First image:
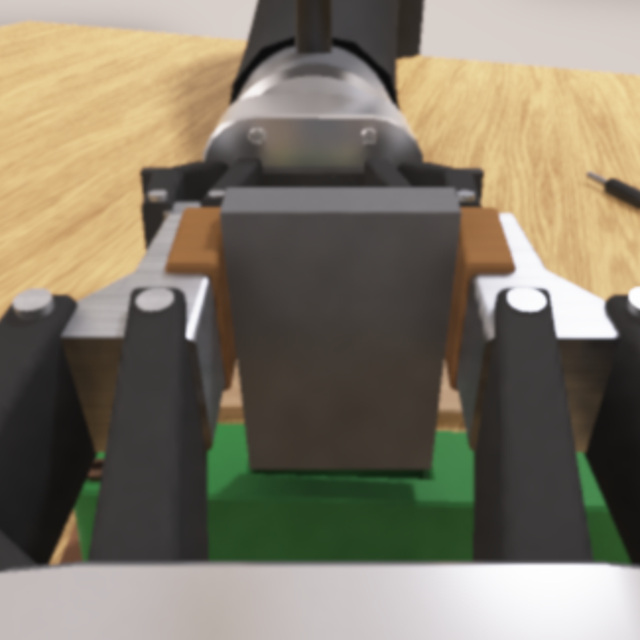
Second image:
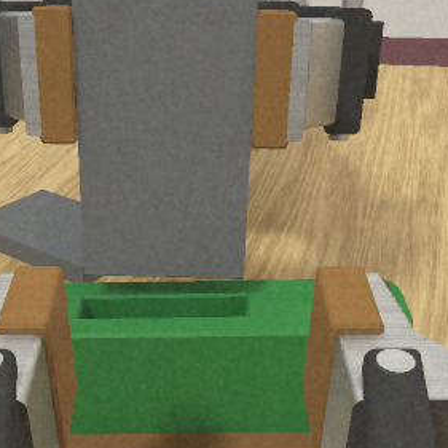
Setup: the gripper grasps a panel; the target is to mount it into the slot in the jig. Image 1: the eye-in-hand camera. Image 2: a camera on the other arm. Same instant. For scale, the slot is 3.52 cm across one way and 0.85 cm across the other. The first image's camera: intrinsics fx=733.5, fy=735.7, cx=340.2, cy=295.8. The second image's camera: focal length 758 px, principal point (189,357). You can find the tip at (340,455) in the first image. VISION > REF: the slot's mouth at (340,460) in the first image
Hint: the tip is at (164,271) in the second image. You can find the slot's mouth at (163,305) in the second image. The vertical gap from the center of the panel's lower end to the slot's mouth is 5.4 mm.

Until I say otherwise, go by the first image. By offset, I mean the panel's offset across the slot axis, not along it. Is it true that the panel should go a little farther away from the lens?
Yes
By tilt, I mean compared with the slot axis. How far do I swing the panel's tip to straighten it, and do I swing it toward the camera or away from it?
10°, toward the camera
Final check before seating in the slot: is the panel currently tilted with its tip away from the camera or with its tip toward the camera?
It is tilted with its tip 10° away from the camera.
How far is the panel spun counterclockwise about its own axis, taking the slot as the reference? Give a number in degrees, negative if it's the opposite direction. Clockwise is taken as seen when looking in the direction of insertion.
0
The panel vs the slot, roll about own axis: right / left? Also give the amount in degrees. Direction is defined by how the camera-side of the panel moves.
0°
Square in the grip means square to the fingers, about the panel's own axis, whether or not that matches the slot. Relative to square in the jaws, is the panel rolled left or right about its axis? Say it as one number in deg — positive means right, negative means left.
0
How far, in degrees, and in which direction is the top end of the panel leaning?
2° to the left
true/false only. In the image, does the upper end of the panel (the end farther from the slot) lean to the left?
true
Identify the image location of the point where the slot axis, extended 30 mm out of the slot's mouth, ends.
(348,329)
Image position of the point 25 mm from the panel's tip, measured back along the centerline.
(340,356)
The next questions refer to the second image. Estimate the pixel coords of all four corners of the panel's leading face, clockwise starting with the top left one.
(88,264), (242,268), (243,279), (83,275)
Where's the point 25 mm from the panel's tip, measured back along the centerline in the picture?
(165,152)
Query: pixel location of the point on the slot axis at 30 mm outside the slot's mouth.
(155,170)
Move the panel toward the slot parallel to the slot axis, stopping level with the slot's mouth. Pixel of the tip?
(165,293)
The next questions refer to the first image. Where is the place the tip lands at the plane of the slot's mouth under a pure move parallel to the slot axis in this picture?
(339,477)
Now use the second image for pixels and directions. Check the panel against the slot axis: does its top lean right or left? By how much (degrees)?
3° right
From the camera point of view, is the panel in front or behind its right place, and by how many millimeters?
Behind, 5 mm
